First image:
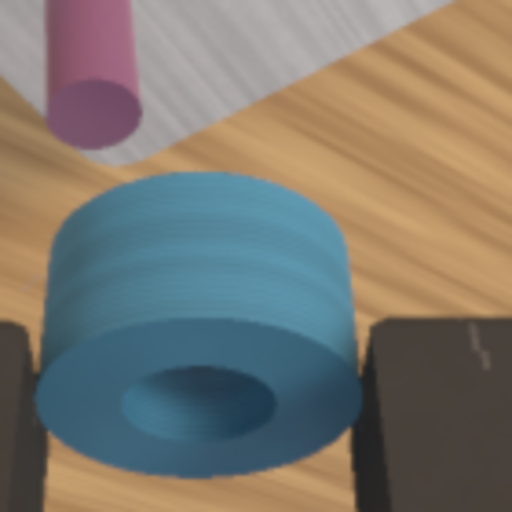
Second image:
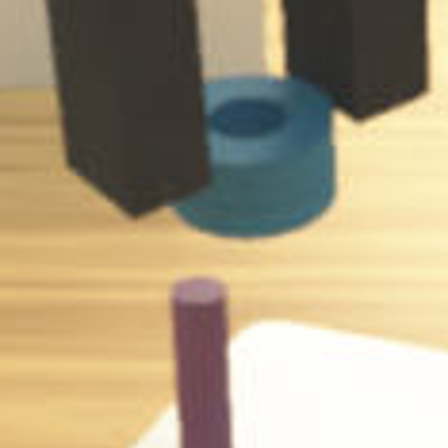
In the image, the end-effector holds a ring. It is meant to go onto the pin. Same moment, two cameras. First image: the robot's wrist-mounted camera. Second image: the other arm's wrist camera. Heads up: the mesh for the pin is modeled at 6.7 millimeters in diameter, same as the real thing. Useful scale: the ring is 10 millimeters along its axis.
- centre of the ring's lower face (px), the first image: [198, 261]
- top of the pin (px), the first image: [93, 115]
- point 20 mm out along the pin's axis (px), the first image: [105, 351]
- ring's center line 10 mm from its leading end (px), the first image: [199, 402]
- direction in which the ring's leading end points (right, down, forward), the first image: [-0.01, -0.72, 0.69]
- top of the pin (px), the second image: [198, 289]
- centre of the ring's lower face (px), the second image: [253, 194]
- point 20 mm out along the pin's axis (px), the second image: [190, 132]
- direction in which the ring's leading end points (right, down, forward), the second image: [0.11, 0.83, 0.55]
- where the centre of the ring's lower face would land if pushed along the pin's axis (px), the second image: [256, 283]
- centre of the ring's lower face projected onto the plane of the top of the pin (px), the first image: [182, 138]

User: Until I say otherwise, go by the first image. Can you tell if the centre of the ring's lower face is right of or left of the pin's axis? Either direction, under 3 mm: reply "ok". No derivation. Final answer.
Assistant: right

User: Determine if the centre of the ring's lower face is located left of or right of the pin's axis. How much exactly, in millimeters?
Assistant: 6.1 mm right

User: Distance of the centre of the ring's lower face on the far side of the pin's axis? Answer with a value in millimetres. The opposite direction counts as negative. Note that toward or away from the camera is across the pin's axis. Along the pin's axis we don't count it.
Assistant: 3.0

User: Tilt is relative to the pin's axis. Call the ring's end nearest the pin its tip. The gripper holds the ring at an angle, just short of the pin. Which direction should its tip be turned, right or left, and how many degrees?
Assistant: Left, 6 degrees

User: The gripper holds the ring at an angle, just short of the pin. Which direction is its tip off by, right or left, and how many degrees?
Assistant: Right, 6 degrees

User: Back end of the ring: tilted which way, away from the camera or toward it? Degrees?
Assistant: Away from the camera, 5°
